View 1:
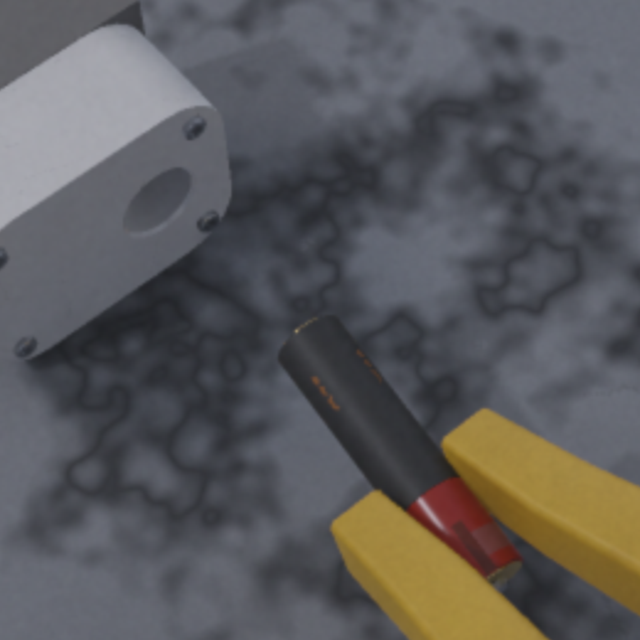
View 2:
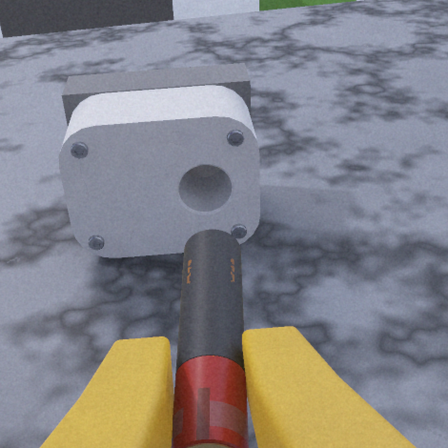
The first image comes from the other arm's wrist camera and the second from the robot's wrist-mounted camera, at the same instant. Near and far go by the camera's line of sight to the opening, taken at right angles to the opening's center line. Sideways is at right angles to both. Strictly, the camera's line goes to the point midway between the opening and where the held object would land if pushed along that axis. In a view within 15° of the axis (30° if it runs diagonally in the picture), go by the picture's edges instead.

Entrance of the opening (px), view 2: [205, 190]
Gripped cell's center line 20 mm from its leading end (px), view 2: [211, 329]
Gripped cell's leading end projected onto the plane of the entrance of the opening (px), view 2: [202, 161]
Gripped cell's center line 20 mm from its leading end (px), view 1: [388, 445]
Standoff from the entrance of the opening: 36 mm
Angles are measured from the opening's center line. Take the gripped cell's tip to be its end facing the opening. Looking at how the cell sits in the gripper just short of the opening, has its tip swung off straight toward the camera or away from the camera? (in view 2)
Its tip has swung 5° toward the camera.
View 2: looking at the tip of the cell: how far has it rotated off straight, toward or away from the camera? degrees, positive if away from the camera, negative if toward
-5°
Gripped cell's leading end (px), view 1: [306, 337]
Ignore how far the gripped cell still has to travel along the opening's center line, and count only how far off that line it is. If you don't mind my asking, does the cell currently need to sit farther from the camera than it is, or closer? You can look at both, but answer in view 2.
farther
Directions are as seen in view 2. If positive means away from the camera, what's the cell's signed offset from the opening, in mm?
-8 mm
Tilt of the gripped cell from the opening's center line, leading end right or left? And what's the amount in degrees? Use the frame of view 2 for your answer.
Right, 5°
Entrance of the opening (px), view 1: [160, 202]
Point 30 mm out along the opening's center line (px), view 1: [281, 333]
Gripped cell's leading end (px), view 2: [212, 250]
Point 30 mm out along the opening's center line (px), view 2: [213, 263]
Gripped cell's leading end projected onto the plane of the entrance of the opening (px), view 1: [153, 175]
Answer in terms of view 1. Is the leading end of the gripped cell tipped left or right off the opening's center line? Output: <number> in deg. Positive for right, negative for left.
+6
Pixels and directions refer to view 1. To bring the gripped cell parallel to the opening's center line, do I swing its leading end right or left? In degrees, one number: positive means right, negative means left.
-6
